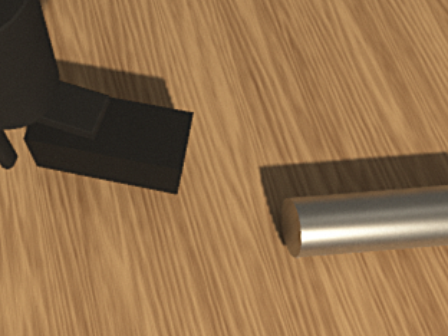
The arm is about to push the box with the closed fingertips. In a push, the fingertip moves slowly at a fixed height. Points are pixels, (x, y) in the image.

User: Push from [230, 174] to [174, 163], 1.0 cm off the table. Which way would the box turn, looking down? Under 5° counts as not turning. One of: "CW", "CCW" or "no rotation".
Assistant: no rotation

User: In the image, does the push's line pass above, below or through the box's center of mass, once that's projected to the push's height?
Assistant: Through it

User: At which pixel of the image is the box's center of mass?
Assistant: [111, 140]

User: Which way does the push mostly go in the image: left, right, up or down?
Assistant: left
